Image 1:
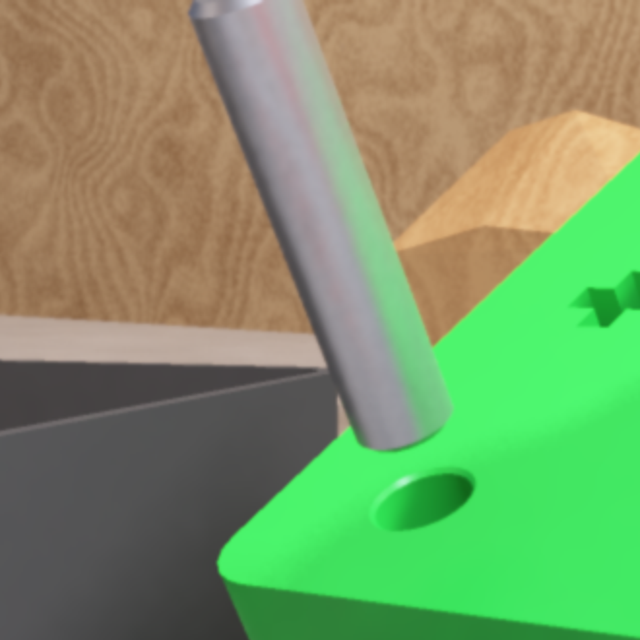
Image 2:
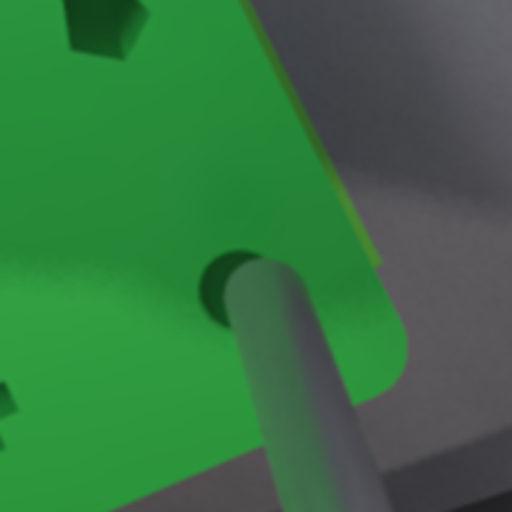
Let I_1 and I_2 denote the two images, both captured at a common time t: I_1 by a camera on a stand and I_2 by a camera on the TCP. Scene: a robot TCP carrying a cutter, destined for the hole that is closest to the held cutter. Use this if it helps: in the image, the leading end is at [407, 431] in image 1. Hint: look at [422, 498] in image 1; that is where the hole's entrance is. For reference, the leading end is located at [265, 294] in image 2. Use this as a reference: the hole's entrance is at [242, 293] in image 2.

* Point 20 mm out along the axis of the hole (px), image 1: [347, 304]
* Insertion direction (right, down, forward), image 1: [0.30, 0.83, 0.47]
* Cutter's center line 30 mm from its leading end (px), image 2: [336, 506]
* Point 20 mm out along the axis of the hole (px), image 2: [281, 407]
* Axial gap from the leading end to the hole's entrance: 9.4 mm
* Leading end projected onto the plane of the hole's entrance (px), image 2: [248, 248]
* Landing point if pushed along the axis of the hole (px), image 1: [442, 521]
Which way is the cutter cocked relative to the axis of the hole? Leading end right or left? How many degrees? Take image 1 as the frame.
0°
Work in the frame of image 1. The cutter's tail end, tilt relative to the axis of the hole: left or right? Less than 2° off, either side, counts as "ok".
ok
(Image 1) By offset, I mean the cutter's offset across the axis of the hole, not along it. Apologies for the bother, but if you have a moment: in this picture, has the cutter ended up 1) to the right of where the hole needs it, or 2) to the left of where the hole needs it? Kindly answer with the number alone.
1
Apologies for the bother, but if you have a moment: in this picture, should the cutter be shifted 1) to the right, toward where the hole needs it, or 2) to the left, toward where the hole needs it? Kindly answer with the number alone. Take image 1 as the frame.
2
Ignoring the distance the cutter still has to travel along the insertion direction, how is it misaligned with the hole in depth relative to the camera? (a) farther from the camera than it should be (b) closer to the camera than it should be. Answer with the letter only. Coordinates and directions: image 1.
b
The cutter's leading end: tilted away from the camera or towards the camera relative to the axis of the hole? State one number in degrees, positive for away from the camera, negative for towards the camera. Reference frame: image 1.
-2
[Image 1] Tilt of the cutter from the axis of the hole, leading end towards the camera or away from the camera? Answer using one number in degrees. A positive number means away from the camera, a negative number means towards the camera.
-2
